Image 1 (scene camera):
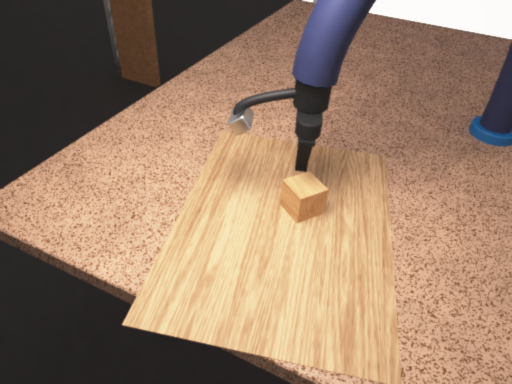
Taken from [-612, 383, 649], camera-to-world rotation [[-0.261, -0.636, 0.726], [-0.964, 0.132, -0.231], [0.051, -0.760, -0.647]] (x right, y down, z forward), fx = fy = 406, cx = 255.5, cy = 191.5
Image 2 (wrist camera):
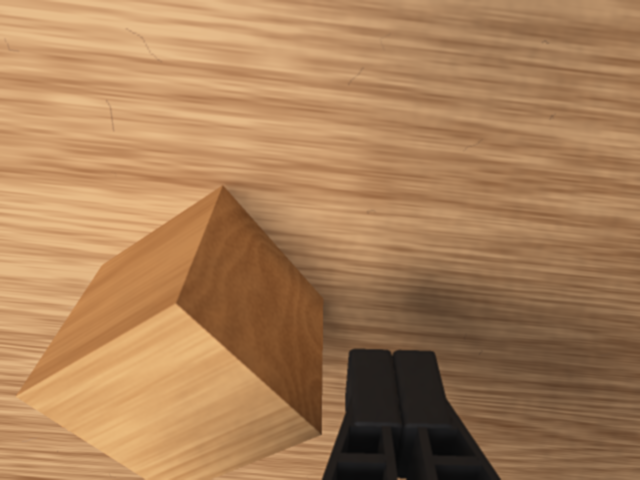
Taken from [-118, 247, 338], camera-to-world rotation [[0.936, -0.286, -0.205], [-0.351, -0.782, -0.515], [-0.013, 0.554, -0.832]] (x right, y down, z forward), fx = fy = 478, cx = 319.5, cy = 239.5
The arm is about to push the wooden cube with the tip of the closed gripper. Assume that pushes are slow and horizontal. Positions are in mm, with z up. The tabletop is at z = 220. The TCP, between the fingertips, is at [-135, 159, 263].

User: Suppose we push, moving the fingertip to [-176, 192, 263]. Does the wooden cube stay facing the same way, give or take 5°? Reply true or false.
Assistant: false
